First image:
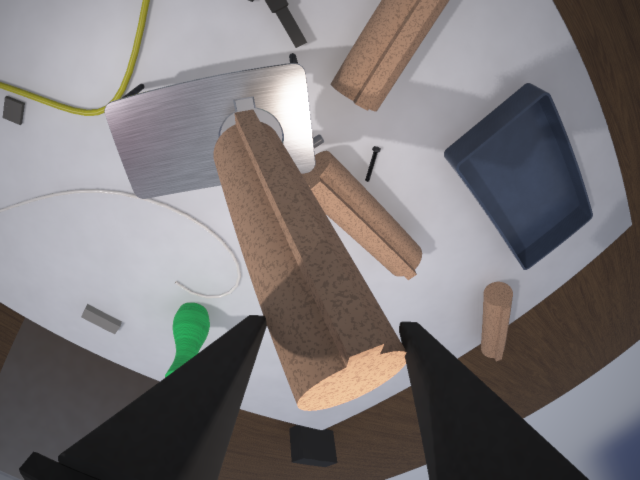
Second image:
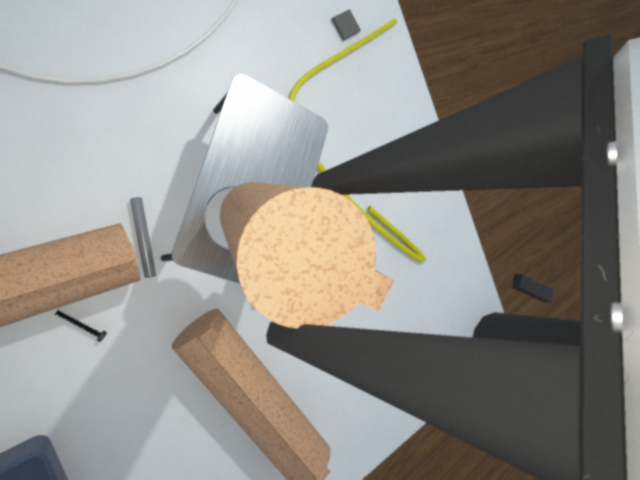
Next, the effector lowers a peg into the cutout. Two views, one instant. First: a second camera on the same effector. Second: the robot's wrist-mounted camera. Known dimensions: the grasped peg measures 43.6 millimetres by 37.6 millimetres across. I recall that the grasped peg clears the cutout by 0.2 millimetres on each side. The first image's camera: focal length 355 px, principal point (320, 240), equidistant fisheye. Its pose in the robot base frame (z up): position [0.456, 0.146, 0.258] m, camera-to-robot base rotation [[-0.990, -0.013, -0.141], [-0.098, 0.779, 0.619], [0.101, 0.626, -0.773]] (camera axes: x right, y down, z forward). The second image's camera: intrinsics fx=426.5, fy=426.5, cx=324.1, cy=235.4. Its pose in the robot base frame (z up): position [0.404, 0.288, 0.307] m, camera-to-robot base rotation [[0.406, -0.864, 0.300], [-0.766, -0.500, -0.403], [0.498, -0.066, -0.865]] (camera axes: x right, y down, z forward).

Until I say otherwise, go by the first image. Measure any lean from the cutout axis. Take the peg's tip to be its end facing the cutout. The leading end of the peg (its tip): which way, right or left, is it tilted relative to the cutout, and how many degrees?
Left, 18°
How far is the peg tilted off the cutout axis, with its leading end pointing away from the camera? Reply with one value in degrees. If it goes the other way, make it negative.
-4
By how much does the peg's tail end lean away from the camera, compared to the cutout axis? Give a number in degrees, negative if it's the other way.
4
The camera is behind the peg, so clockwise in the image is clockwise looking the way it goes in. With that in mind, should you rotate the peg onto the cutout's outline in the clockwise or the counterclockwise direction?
Rotate it in the counterclockwise direction.
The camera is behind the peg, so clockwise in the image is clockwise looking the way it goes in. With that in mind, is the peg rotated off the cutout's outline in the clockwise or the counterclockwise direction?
It's rotated off in the clockwise direction.
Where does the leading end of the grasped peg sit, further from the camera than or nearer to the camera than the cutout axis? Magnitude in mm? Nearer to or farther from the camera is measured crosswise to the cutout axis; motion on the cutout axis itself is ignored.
1.9 mm nearer
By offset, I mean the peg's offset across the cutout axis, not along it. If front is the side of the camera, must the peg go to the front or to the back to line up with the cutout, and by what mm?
To the back, 1.9 mm.
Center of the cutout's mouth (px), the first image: (251, 138)
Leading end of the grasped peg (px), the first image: (247, 151)
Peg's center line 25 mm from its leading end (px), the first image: (258, 177)
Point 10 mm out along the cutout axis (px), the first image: (249, 144)
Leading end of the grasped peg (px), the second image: (254, 215)
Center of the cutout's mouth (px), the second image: (237, 218)
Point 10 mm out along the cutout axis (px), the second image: (242, 216)
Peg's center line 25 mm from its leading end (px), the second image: (259, 219)
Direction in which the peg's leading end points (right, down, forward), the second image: [-0.27, -0.13, 0.95]
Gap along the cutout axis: 23.8 mm
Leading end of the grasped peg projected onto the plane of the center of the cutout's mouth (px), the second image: (240, 219)
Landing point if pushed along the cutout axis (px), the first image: (250, 135)
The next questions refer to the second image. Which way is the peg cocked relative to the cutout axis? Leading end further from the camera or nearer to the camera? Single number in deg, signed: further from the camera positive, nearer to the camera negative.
17
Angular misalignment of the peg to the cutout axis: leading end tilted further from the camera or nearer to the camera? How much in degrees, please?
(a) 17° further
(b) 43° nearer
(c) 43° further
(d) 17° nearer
a
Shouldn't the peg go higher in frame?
Yes
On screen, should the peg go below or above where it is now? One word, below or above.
above
